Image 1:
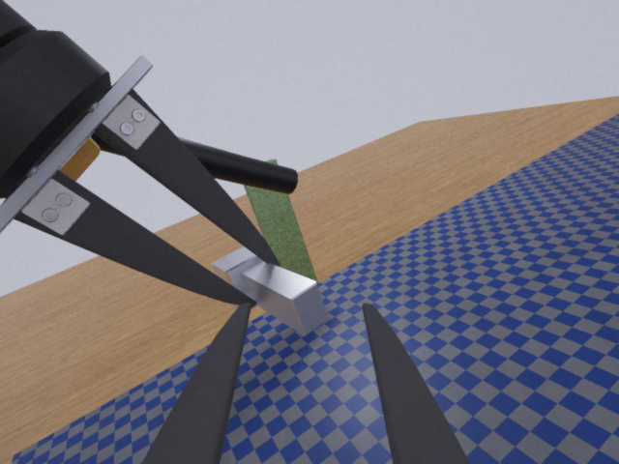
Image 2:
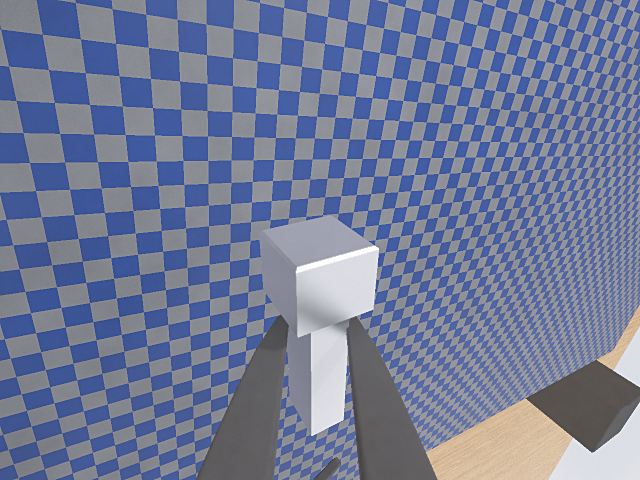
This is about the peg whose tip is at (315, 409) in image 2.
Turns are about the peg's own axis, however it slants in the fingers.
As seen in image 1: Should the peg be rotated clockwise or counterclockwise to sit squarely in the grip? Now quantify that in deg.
29 degrees counterclockwise
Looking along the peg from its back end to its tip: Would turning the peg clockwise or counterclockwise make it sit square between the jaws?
clockwise
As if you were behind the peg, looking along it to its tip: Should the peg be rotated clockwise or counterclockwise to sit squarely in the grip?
clockwise
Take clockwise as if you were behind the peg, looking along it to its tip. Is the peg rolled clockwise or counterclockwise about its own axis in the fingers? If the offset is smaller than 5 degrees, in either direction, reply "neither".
counterclockwise
